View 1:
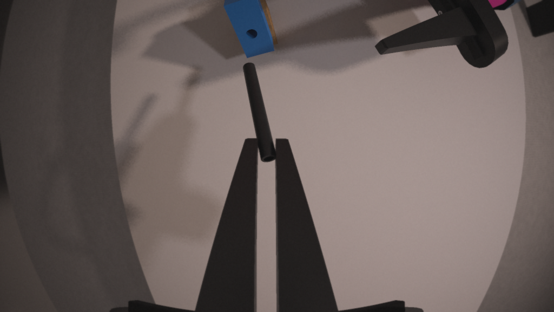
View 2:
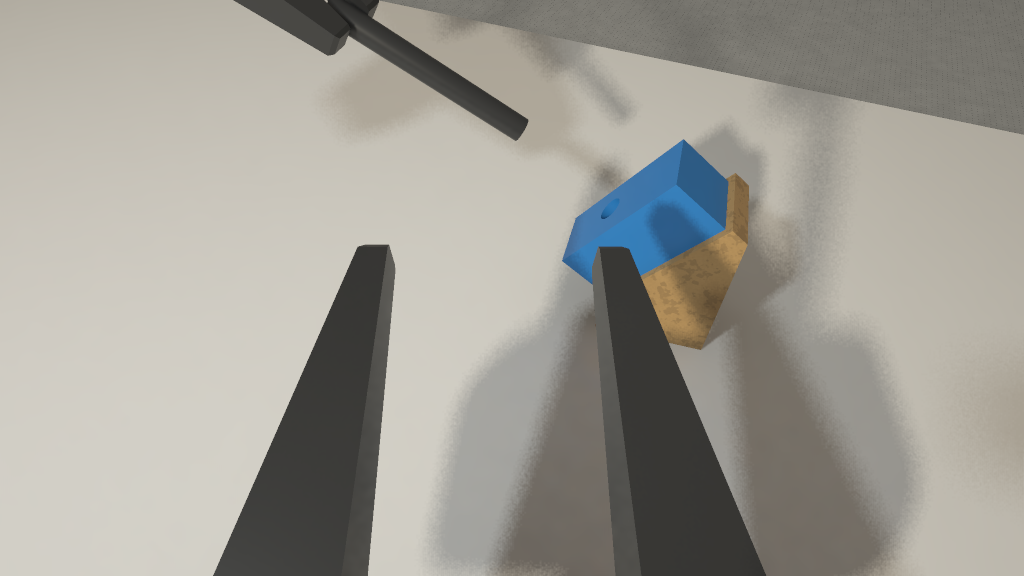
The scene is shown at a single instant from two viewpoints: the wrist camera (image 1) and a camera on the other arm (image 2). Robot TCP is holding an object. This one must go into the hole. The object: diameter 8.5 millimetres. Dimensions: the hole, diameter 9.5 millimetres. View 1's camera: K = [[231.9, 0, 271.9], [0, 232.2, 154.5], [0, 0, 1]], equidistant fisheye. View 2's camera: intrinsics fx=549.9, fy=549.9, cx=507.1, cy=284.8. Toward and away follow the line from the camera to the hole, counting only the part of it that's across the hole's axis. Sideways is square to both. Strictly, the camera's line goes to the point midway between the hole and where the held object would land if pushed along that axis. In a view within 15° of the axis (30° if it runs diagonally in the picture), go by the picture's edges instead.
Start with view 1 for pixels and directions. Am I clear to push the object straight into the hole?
Not yet. Swing the object's tail end 7° to the left and 3° toward the viewer, pivoting on its tip. Shift the object 3 mm to the right and 2 mm toward the viewer. Then push it straight in.

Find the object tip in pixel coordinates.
(248, 67)

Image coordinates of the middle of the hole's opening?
(251, 34)

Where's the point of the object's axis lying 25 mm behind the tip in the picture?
(254, 92)

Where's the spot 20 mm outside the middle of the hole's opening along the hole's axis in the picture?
(251, 47)

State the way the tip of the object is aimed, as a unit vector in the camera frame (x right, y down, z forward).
[-0.20, -0.88, 0.44]

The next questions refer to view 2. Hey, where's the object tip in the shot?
(521, 130)

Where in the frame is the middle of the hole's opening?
(610, 208)

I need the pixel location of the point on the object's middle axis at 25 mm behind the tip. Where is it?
(459, 90)

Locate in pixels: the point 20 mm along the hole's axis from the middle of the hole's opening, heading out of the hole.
(569, 174)

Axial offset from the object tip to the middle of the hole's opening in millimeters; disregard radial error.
43 mm

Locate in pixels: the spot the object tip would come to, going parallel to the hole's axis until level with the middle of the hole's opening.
(609, 204)

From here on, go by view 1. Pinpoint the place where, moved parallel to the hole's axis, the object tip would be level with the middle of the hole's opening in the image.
(248, 36)
